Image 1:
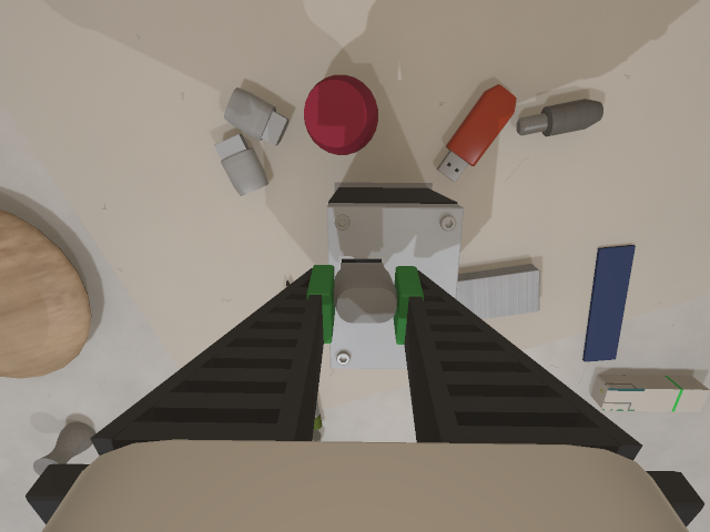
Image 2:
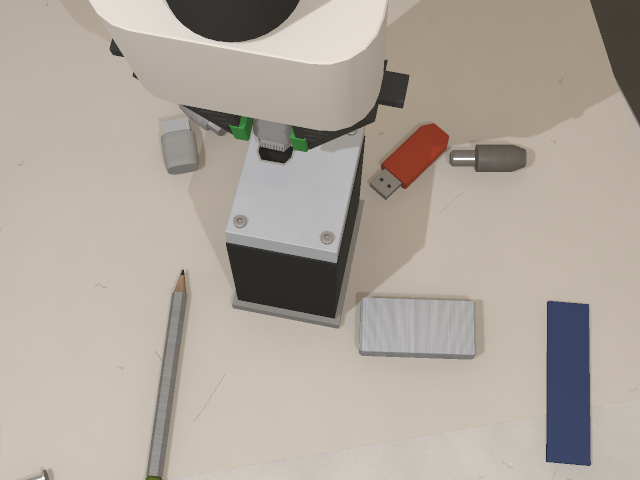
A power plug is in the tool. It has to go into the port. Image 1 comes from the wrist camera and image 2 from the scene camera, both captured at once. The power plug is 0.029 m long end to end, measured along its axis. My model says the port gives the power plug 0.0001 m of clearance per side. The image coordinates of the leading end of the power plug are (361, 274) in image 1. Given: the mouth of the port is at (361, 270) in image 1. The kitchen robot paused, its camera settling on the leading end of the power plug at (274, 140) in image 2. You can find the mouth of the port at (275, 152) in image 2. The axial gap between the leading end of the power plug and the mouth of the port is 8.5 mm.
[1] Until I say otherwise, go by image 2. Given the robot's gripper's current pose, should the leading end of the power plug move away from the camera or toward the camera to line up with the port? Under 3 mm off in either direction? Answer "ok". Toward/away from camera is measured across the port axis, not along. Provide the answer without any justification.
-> ok
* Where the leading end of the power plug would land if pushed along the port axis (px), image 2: (275, 150)
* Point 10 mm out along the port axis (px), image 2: (274, 141)

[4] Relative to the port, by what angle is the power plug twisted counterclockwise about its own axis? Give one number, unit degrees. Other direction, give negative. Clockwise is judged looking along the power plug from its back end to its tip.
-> -1
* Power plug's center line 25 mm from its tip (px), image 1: (366, 301)
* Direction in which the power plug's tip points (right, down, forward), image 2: [-0.06, 0.41, 0.91]
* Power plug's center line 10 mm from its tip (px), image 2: (275, 128)
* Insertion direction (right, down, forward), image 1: [0.00, -0.29, 0.96]

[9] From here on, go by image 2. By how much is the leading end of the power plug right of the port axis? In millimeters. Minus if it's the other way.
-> 0.3
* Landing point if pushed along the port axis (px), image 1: (361, 267)
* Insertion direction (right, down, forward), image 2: [0.00, 0.42, 0.91]

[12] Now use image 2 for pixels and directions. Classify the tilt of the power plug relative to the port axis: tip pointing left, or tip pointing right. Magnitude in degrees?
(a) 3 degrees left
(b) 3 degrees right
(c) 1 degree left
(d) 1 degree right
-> a

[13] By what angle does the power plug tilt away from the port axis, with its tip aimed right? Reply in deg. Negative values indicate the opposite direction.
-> -3

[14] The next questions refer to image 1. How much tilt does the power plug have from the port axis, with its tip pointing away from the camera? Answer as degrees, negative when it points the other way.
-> 0
